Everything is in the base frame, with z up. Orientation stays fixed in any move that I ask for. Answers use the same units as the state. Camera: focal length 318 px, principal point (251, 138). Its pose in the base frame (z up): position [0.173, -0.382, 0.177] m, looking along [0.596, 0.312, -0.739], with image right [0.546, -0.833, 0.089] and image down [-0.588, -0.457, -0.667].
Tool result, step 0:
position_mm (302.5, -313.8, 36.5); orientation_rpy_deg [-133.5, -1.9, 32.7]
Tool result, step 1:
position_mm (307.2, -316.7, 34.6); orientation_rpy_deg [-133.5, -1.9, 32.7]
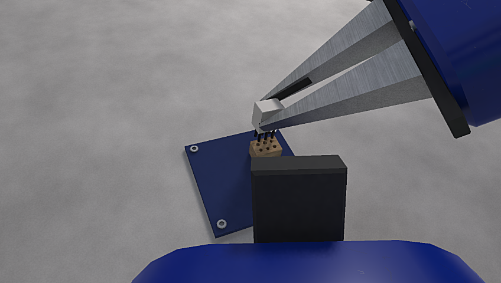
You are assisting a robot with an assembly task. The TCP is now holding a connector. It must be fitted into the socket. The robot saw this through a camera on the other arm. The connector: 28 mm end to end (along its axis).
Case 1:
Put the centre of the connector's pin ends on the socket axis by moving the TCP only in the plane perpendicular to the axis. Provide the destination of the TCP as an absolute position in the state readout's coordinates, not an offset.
(303.9, -321.2, 34.6)
